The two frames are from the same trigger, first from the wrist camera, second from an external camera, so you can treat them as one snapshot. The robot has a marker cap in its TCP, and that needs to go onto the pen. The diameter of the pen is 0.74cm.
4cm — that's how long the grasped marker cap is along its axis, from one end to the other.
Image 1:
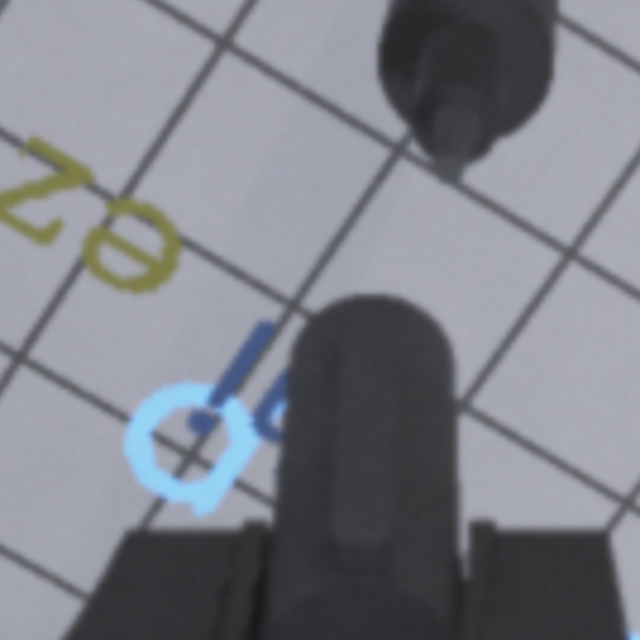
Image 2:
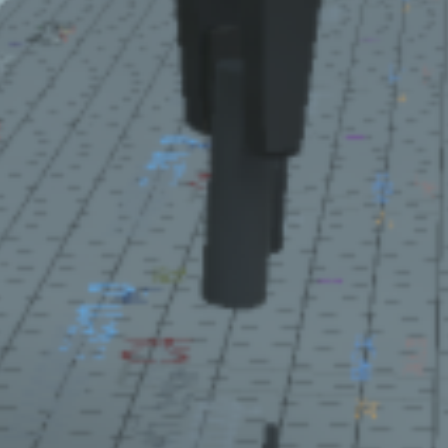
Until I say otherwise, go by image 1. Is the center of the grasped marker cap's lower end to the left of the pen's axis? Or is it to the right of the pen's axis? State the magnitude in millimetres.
2.9 mm left
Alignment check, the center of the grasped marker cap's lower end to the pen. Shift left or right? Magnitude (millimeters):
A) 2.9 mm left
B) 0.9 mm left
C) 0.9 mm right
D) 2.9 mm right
D
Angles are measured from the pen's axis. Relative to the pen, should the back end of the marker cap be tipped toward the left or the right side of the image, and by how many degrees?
Toward the left side, 4 degrees
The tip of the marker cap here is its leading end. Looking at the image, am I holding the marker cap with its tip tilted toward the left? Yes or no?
Yes
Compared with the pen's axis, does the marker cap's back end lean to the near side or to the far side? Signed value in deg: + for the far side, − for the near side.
-1
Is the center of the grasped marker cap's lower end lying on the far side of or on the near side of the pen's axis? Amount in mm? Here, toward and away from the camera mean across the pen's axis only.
6.7 mm to the far side
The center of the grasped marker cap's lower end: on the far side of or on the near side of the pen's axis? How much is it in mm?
6.7 mm to the far side
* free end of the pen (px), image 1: (448, 170)
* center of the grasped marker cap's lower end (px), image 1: (372, 368)
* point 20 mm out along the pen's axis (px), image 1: (432, 274)
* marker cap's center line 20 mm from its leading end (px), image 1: (367, 503)
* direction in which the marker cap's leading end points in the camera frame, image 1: [-0.05, -0.33, 0.94]
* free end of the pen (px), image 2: (271, 424)
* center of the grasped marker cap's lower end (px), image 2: (233, 299)
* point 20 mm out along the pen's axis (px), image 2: (275, 311)
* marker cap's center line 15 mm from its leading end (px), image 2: (239, 214)
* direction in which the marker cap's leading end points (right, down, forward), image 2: [-0.08, 0.94, 0.34]
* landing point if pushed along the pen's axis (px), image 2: (229, 422)
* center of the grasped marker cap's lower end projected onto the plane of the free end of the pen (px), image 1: (395, 248)
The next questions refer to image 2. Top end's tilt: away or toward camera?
toward
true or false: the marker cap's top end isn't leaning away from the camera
true
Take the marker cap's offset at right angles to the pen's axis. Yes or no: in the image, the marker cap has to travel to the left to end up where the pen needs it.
No
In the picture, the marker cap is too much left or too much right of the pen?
Too much left
